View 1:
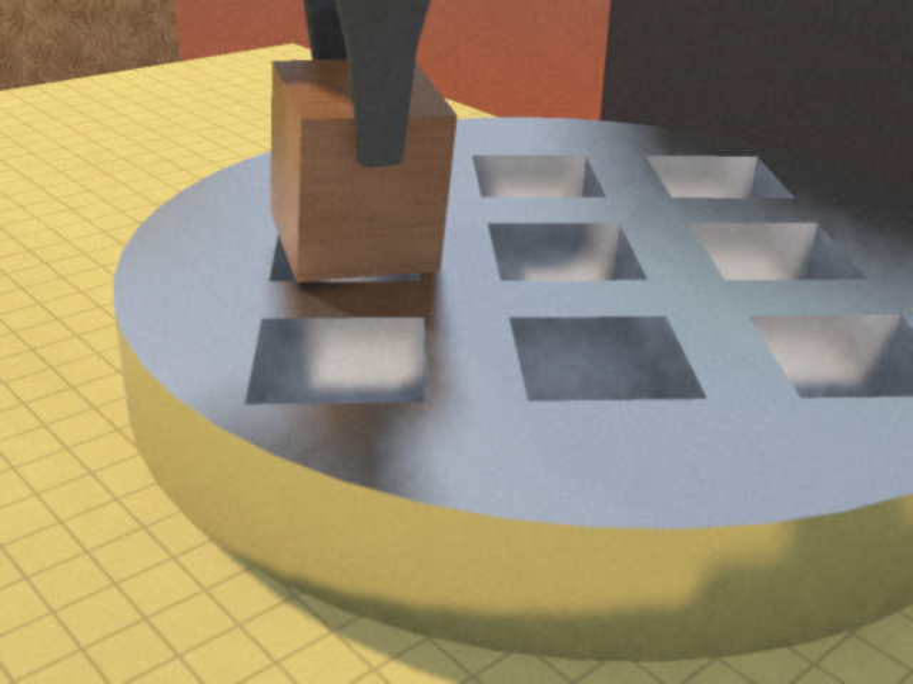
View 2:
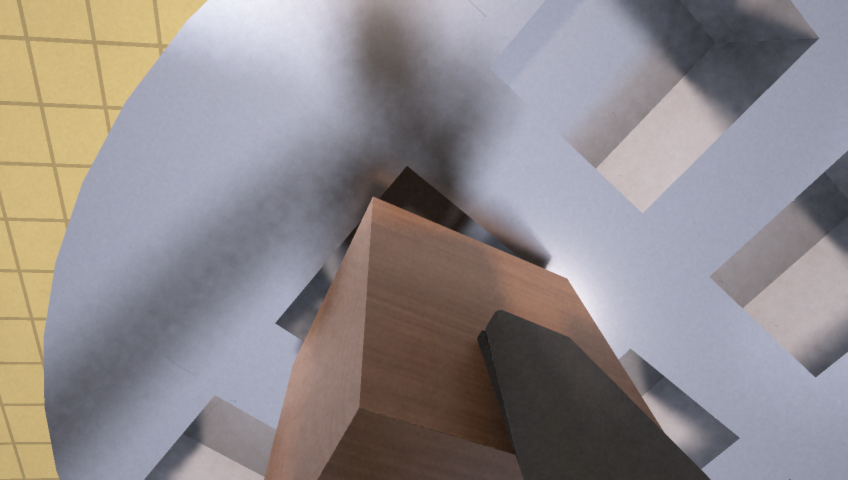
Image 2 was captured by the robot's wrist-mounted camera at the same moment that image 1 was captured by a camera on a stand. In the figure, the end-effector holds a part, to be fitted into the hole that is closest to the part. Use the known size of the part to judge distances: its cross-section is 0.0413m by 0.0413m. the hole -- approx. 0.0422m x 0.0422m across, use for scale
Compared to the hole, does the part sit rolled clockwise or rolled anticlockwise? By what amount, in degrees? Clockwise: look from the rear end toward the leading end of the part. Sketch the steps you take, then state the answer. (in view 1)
Across its leading end, its midline runs from (282, 245) to (420, 236)
Matched to the hole, that would run from (281, 236) to (423, 245)
So it's rolled about 15° anticlockwise
Answer: anticlockwise, 15 deg
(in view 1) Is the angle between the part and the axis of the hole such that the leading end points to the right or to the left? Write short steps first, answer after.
Leading end at (352, 241)
20 mm back along its center line: (356, 179)
If it were straight, that would be at (351, 176)
The difference has a component of 4.7 px to the right
At about 3.54 px/mm, that's 4.7 / 3.54 = 1.3 mm
Its rear end leans asin(1.3 / 20) = 4° that way, so its leading end points to the left
Answer: left
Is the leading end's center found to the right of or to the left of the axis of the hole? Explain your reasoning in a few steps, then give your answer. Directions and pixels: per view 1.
Leading end at (352, 241), hole at (347, 250)
Gap along the axis ≈ 3.3 mm
Pushed straight in, it lands at (353, 251)
Its miss has a component of 6.1 px to the right
Scale that way ≈ 3.41 px/mm
Offset = 6.1 / 3.41 = 1.8 mm
Answer: right
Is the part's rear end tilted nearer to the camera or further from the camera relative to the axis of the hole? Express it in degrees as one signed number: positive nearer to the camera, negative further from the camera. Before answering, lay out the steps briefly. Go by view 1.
If it were straight, the part would be seen about 67° from end-on
It's seen about 61° from end-on
Its rear end leans 67 - 61 = 6° nearer to the camera, so its leading end points further from the camera
Answer: +6
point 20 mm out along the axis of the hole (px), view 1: (345, 186)
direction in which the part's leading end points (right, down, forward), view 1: [-0.11, 0.83, 0.55]
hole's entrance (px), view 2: (420, 307)
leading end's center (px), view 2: (426, 322)
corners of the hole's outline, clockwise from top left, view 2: (407, 165), (562, 292), (430, 422), (274, 323)
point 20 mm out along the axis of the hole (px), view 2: (428, 366)
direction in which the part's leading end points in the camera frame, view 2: [-0.06, -0.45, 0.89]
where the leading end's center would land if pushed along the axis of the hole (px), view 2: (424, 314)
